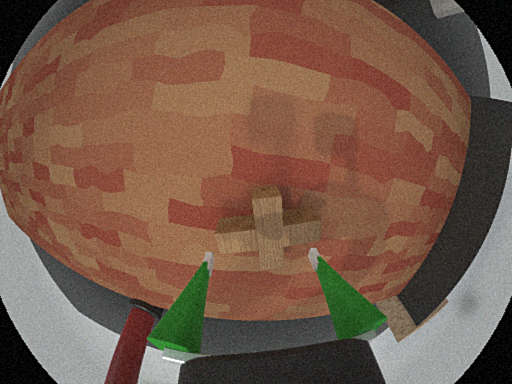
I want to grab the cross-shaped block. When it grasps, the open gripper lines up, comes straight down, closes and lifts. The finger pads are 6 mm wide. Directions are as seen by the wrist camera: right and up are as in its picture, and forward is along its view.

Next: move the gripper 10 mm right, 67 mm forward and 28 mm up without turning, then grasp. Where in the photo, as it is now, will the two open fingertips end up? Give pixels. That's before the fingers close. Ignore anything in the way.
(236, 209) and (300, 207)

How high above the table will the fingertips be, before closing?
18 mm

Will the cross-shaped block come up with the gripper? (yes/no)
yes

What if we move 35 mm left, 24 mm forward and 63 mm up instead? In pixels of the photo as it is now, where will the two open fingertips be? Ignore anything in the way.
(181, 173) and (261, 171)

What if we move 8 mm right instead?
(224, 256) and (318, 251)
